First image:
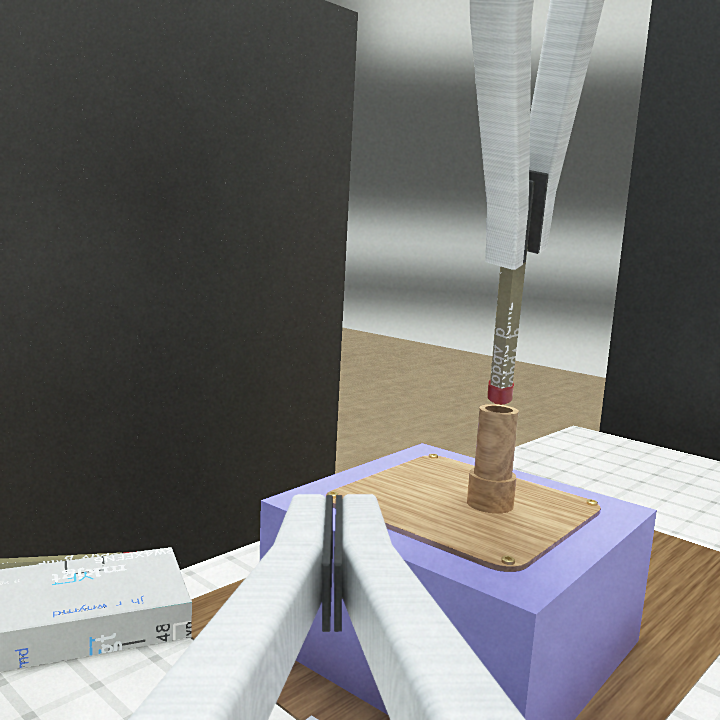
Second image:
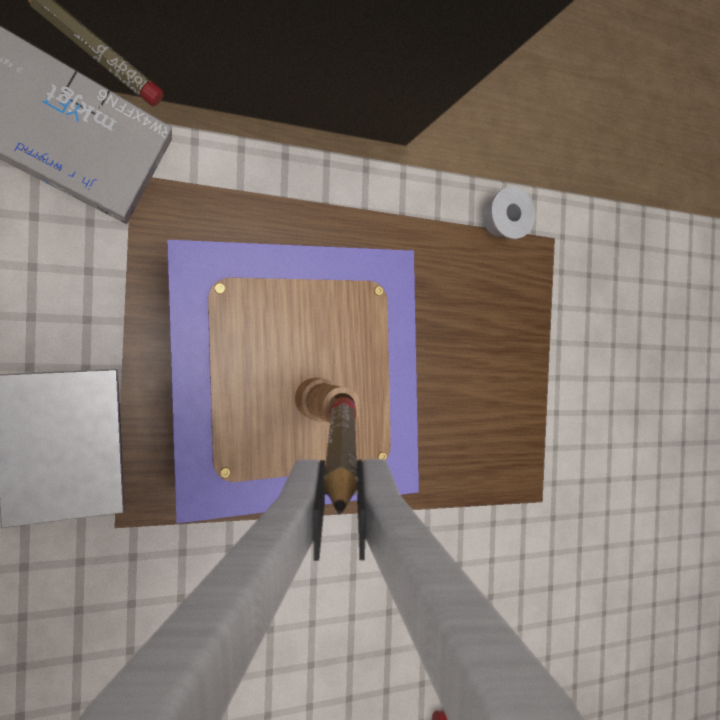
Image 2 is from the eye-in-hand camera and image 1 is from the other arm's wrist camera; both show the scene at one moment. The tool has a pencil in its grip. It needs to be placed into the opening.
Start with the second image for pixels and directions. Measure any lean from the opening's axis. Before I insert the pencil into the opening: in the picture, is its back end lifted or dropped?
Dropped
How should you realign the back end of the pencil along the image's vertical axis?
Tilt it up
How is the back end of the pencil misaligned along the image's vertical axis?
Tilted down
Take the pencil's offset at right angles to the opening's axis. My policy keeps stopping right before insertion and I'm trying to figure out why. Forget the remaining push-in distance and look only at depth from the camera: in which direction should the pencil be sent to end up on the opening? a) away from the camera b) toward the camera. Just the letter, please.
a
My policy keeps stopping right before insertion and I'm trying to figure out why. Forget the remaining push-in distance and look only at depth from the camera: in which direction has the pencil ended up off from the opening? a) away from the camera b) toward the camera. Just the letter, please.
b
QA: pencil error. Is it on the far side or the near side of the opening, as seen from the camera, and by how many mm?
Near side, 0.8 mm
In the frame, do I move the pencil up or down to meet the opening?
up
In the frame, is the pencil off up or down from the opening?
down
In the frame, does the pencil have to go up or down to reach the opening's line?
It has to go up in the frame.
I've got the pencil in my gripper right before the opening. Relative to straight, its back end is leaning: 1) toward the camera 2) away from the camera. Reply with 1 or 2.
1
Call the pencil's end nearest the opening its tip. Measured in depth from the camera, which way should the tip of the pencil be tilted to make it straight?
Toward the camera
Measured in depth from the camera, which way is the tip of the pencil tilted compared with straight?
Away from the camera
